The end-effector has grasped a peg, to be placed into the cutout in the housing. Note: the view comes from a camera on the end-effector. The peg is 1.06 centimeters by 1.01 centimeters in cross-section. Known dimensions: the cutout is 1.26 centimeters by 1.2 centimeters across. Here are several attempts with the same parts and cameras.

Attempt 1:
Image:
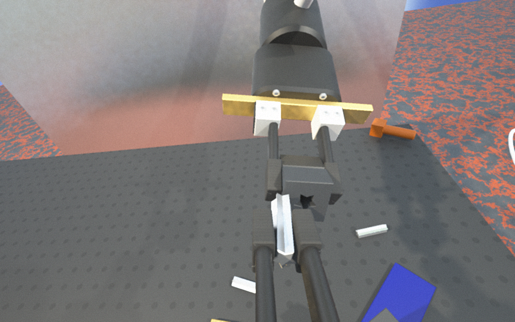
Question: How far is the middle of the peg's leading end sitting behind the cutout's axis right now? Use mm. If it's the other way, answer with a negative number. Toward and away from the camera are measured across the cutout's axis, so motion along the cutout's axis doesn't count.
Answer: -7.3
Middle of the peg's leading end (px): (281, 199)
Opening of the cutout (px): (305, 202)

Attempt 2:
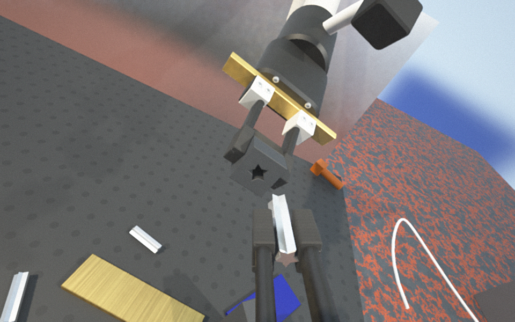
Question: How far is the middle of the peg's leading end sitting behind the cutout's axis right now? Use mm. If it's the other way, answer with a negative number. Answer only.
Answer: 4.4
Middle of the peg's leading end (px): (277, 200)
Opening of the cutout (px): (257, 173)

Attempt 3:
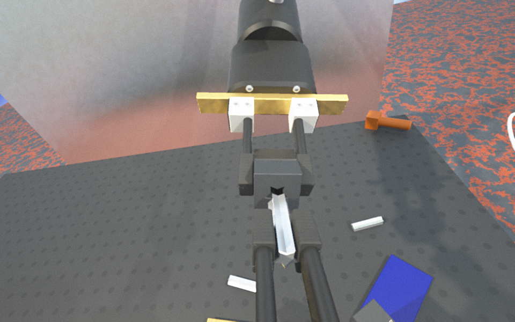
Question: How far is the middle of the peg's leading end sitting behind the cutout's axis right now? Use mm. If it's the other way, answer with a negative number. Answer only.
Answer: 0.0
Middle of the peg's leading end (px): (277, 199)
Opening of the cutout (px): (276, 194)

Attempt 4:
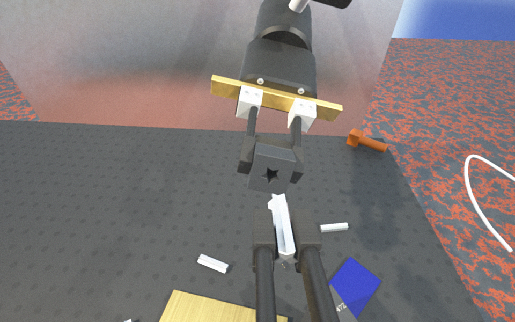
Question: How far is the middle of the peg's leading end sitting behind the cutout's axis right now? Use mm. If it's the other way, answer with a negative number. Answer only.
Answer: -0.4
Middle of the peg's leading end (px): (277, 199)
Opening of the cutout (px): (271, 175)
